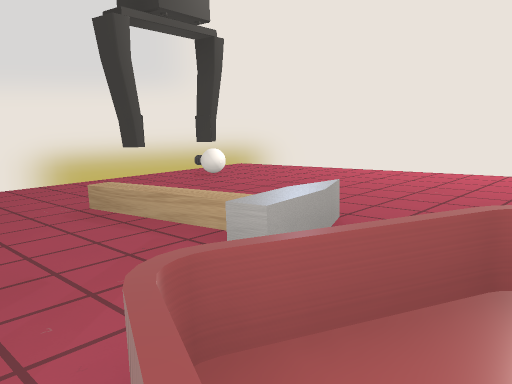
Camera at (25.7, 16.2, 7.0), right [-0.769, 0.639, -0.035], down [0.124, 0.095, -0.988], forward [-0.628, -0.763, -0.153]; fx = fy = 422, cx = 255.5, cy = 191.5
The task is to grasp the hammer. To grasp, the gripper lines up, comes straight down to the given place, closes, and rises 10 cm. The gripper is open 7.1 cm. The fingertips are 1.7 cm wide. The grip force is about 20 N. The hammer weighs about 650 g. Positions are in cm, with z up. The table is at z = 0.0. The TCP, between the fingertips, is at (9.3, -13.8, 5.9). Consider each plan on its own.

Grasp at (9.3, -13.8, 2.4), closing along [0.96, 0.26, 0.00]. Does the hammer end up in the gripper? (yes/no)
no

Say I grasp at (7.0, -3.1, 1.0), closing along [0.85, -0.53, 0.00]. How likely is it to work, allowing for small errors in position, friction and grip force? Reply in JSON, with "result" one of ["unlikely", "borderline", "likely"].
{"result": "borderline"}

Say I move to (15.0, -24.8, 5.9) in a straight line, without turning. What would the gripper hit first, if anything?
Nothing
